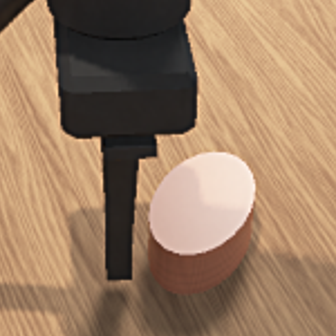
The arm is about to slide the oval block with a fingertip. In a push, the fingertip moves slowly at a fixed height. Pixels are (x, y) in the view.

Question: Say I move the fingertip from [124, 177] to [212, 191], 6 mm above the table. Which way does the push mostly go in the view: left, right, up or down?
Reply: right

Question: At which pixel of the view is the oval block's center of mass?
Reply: [201, 220]

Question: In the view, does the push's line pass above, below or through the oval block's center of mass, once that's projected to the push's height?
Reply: Above it

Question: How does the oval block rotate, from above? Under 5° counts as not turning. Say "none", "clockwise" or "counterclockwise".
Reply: clockwise
